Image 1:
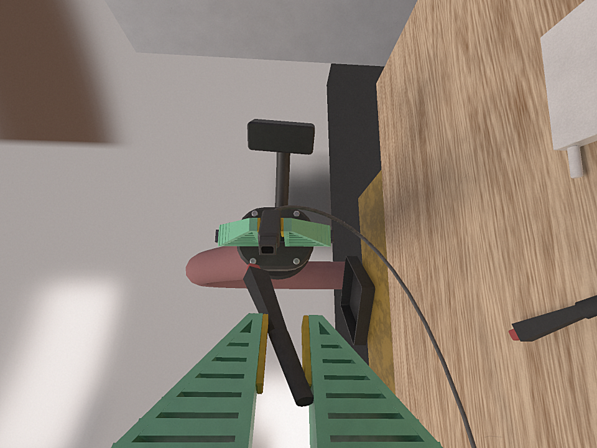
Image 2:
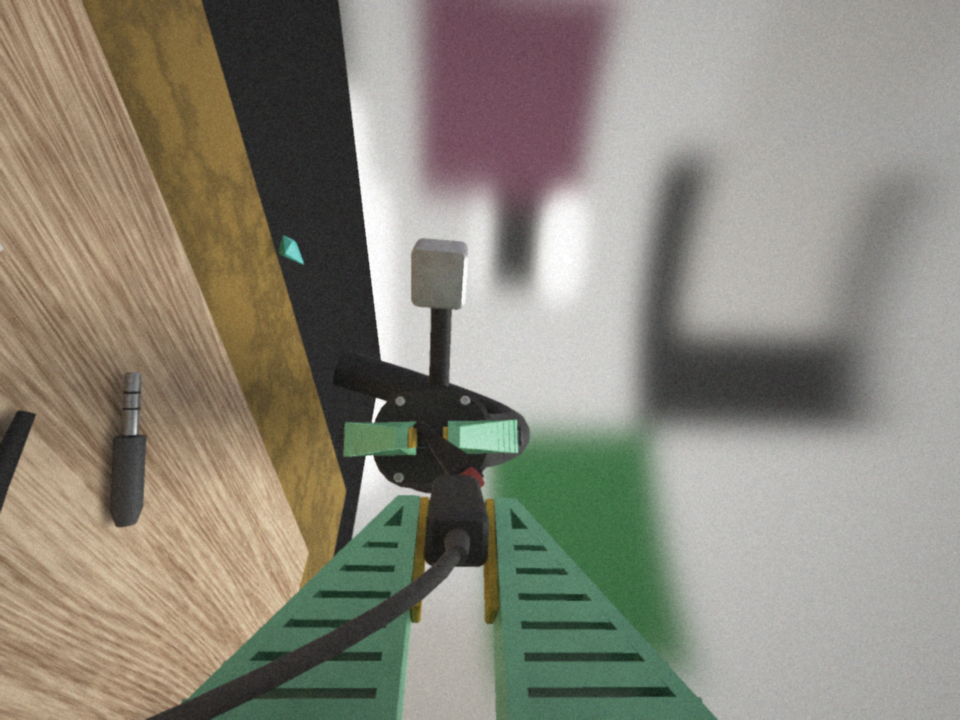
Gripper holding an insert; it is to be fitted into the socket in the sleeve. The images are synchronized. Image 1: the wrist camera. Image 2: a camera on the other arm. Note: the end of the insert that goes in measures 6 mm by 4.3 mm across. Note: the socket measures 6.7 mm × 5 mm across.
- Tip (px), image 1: (252, 267)
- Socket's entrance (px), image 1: (267, 250)
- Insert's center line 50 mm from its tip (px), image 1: (283, 344)
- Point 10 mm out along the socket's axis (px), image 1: (265, 262)
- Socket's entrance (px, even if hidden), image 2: (455, 488)
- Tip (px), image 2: (475, 484)
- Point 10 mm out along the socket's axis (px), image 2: (454, 479)
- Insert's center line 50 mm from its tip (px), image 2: (430, 437)
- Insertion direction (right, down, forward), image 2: [0.07, -0.04, -1.00]
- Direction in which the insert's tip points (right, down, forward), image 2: [0.39, 0.12, -0.91]
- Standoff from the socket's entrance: 12.1 mm
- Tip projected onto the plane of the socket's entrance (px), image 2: (477, 495)
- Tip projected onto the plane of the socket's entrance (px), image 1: (255, 252)
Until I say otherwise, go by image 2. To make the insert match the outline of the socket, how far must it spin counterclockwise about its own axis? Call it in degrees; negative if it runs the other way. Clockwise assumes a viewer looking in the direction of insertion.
+30
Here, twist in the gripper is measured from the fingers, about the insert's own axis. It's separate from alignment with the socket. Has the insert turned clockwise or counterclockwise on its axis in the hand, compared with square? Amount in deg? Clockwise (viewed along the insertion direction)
Clockwise, 25 degrees
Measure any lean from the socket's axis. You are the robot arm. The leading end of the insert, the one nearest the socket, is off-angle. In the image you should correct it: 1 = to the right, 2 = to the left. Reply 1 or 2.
2
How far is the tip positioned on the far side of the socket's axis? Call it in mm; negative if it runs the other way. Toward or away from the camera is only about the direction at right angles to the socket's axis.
+3.0
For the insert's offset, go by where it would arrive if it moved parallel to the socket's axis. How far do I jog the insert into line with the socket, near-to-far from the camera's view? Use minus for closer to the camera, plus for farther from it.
-3.0 mm
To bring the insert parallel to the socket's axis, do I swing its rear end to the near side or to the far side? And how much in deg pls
Far side, 12 degrees
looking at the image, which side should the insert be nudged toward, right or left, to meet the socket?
left
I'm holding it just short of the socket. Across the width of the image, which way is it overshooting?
To the right.
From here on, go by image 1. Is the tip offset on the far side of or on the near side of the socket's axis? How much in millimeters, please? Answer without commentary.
Far side, 3.1 mm
